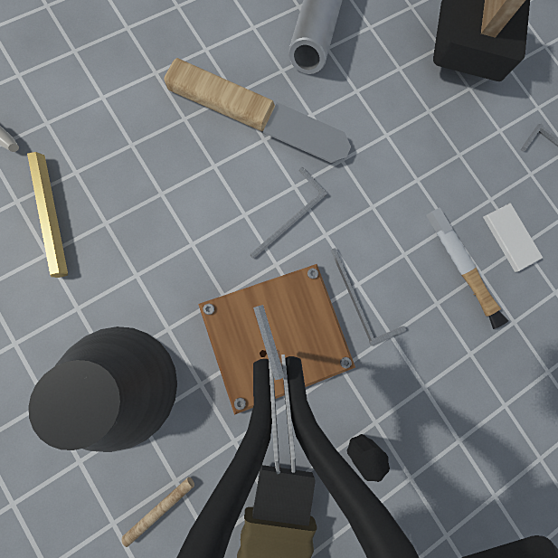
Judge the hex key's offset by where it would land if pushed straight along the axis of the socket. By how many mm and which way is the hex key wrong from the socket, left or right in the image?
7 mm right
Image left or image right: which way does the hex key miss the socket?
Image right
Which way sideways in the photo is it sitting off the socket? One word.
right
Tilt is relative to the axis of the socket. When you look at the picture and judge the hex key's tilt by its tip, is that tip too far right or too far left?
The tip is too far right.
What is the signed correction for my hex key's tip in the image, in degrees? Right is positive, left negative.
-3°
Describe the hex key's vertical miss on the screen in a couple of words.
Too far up
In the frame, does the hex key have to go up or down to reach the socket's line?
It has to go down in the frame.
